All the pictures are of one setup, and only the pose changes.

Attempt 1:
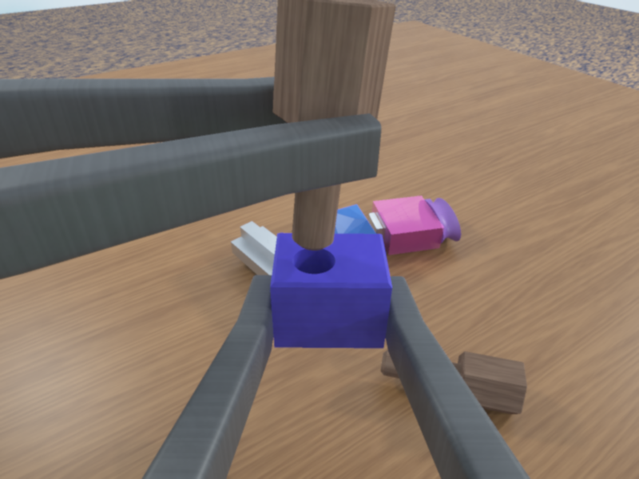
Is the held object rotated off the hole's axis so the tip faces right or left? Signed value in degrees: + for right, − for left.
-5
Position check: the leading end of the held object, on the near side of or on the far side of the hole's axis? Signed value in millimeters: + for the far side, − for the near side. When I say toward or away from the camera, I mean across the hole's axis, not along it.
2

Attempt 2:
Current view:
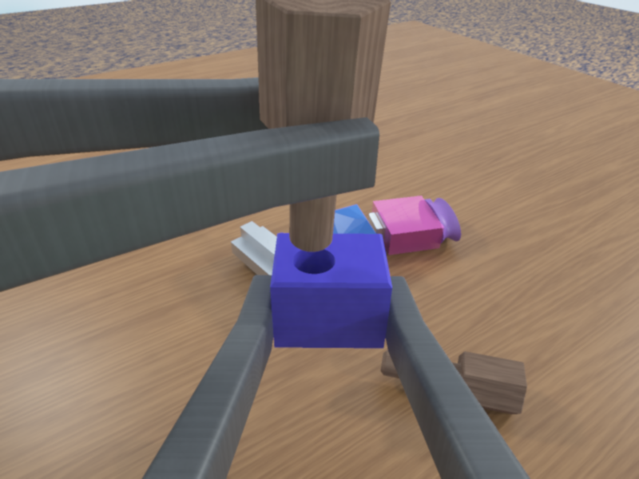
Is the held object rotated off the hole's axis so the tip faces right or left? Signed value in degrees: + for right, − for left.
-2
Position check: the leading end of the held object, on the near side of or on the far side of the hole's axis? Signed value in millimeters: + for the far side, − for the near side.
-1
